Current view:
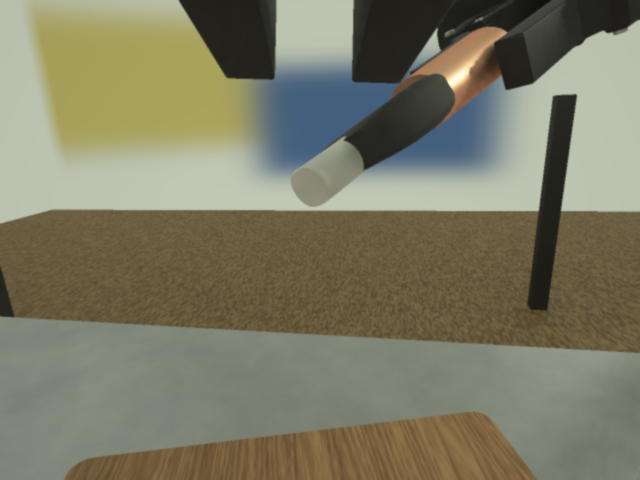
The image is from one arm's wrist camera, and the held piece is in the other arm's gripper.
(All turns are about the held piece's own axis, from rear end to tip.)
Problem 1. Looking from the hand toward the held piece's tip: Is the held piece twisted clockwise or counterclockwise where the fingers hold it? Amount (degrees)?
clockwise, 15 degrees
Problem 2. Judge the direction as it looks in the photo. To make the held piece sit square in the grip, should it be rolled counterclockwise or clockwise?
clockwise
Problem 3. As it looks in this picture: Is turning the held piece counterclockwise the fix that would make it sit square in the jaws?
no
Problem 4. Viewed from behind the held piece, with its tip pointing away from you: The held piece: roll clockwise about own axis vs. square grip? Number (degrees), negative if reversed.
15
